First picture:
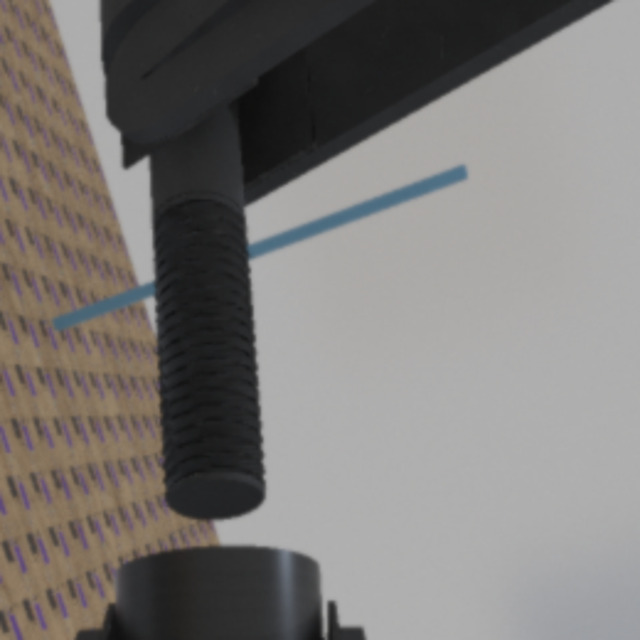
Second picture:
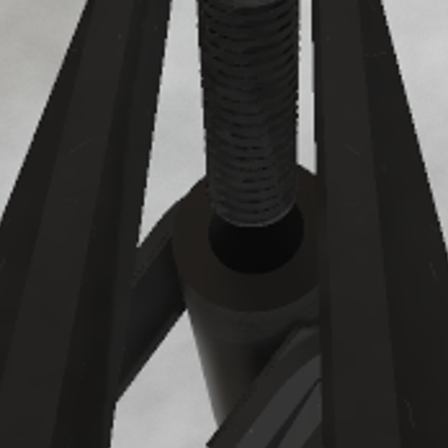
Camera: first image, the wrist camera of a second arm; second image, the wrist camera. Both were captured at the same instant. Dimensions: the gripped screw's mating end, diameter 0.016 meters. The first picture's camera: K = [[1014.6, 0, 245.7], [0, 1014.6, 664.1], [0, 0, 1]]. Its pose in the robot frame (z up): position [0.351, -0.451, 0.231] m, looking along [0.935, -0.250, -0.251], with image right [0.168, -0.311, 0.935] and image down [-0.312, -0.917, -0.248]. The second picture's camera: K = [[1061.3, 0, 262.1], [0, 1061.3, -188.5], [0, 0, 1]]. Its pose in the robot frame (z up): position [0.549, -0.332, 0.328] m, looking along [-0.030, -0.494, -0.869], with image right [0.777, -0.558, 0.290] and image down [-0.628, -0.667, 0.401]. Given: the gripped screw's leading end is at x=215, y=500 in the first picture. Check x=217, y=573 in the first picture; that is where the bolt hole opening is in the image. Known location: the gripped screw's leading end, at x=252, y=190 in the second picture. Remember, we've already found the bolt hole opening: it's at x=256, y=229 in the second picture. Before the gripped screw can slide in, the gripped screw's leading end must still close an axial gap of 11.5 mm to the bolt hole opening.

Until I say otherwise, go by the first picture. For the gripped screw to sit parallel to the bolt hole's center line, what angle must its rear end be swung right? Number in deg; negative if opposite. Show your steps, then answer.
Tip at x=215, y=500
50 mm back along its center line: x=199, y=223
If it were straight, that would be at x=203, y=199
The difference has a component of 5.8 px left
At about 6.17 px/mm, that's 5.8 / 6.17 = 0.9 mm
Its rear end leans asin(0.9 / 50) = 1° that way, so its tip points right
Answer: +1
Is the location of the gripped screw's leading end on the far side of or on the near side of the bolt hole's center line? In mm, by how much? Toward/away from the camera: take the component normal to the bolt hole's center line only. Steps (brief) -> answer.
The first picture: tip at x=215, y=500, bolt hole at x=217, y=573
The second picture: tip at x=252, y=190, bolt hole at x=256, y=229
Let g be the gap along the axis, d the offset away from the first picture's camera, and s the offset to the right in the first picture
s ≈ 0.1 mm
In the first picture it looks 11.0 mm out along the axis: 0.97 g - 0.25 d = 11.0
In the second picture it looks 0.4 mm across the axis (right is positive): 0.89 d + 0.46 s = 0.4
Solving: g = 11.4 mm, d = 0.4 mm
Answer: far side, 0.4 mm
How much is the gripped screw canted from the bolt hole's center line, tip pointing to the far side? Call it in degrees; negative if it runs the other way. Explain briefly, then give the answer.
Tip at x=215, y=500
50 mm back along its center line: x=199, y=223
If it were straight, that would be at x=203, y=199
The difference has a component of 21.4 px to the far side
At about 3.72 px/mm, that's 21.4 / 3.72 = 5.8 mm
Its rear end leans asin(5.8 / 50) = 7° that way, so its tip points to the near side
Answer: -7
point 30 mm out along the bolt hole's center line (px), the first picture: x=210, y=384
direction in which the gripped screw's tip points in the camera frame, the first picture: [0.06, 0.96, -0.27]
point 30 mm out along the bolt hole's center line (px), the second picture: x=238, y=123
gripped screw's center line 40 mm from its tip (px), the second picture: x=248, y=17
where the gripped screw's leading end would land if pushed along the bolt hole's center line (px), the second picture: x=258, y=228
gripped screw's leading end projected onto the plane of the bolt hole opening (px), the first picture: x=218, y=574
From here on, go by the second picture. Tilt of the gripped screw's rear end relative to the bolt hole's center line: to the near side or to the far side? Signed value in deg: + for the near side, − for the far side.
-4
